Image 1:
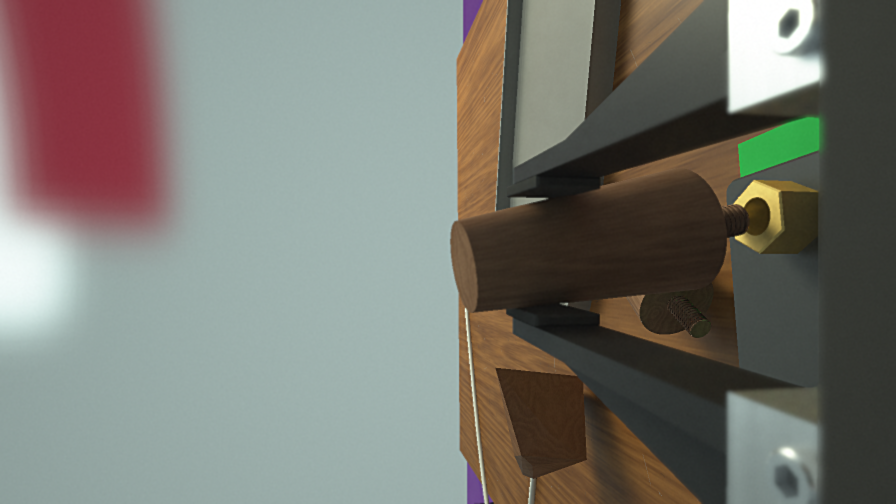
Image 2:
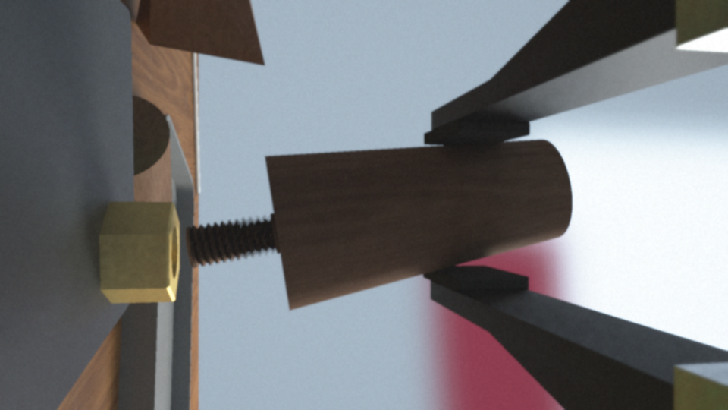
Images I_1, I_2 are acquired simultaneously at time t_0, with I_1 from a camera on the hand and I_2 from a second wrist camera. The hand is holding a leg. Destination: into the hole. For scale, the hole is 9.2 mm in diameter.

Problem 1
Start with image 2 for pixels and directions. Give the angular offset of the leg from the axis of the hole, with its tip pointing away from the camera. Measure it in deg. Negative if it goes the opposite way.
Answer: +3
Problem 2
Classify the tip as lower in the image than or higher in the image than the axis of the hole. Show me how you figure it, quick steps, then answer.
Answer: Tip at (190, 247), hole at (174, 252)
Gap along the axis ≈ 2.3 mm
Pushed straight in, it lands at (176, 247)
Its miss has a component of 4.8 px toward the top of the picture
Scale that way ≈ 5.62 px/mm
Offset = 4.8 / 5.62 = 0.9 mm
So: higher
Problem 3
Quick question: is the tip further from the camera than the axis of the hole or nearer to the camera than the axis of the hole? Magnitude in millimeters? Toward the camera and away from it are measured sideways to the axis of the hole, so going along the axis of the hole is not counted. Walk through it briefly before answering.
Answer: Image 2: tip at (190, 247), hole at (174, 252)
Image 1: tip at (737, 219), hole at (755, 216)
Let g be the gap along the axis, d the offset away from image 2's camera, and s the offset downward in image 2
s ≈ -0.9 mm
In image 2 it looks 2.6 mm out along the axis: 0.99 g + 0.11 d = 2.6
In image 1 it looks 3.7 mm out along the axis: 0.76 g + 0.65 d = 3.7
Solving: g = 2.3 mm, d = 3.0 mm
So: 3.0 mm further
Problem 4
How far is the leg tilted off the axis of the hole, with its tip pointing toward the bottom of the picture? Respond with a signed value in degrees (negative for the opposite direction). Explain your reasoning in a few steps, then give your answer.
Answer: Tip at (190, 247)
50 mm back along its center line: (452, 204)
If it were straight, that would be at (451, 245)
The difference has a component of 40.3 px toward the top of the picture
At about 5.1 px/mm, that's 40.3 / 5.1 = 7.9 mm
Its rear end leans asin(7.9 / 50) = 9° that way, so its tip points toward the bottom of the picture
So: +9
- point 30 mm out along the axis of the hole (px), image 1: (640, 214)
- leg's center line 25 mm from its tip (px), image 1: (647, 235)
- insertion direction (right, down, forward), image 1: [0.98, 0.01, 0.19]
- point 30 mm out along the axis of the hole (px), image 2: (342, 250)
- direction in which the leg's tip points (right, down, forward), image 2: [-0.98, 0.16, -0.15]
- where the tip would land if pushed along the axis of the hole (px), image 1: (746, 219)
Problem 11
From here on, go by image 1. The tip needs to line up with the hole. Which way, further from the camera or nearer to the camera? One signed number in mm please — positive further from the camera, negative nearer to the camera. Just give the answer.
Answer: -3.0
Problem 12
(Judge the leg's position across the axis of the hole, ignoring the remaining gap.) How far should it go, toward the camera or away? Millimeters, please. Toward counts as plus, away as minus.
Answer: +3.0 mm
